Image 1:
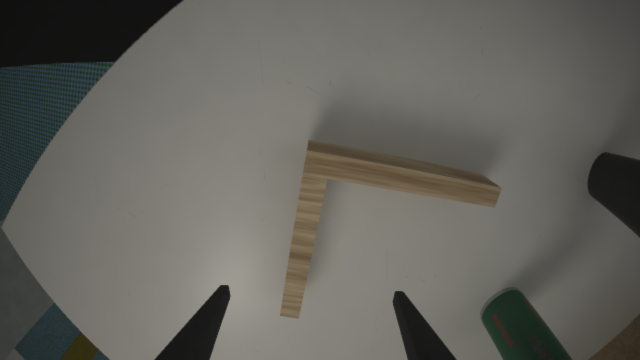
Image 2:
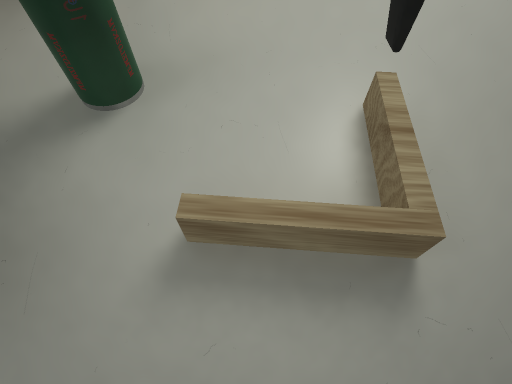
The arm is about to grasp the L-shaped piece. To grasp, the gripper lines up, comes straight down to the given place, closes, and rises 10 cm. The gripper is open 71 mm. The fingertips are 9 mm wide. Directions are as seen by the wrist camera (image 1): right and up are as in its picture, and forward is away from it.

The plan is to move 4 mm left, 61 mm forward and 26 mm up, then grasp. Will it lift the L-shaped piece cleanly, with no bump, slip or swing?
No.
